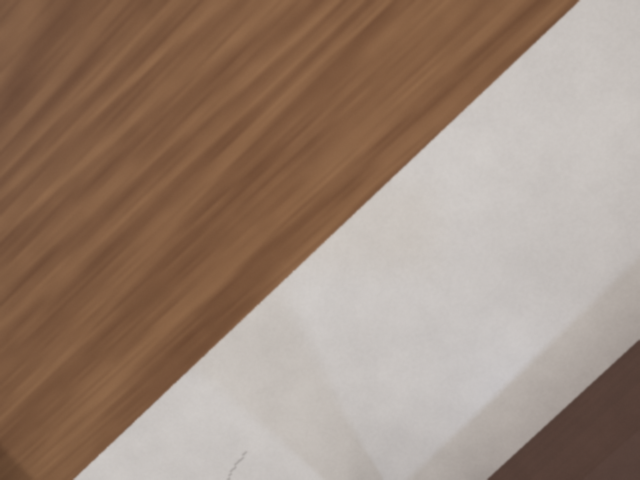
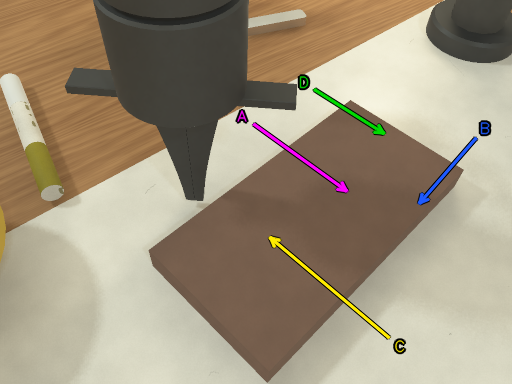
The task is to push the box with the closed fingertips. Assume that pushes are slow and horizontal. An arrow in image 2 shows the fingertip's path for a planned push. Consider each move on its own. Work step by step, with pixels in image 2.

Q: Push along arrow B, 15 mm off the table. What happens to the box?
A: Center of mass: (316, 215)
Path: (475, 138) to (419, 202)
Looking along the push, its line passes 49 mm left of the center of mass.
Pushing on the left turns it clockwise.
Answer: It slides, and turns clockwise by about 10° (seen from above).

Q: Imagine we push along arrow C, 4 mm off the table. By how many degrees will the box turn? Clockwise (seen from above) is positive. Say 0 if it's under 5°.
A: Center of mass: (316, 215)
Path: (388, 337) to (270, 238)
Looking along the push, its line passes 34 mm left of the center of mass.
Pushing on the left turns it clockwise.
Answer: 29
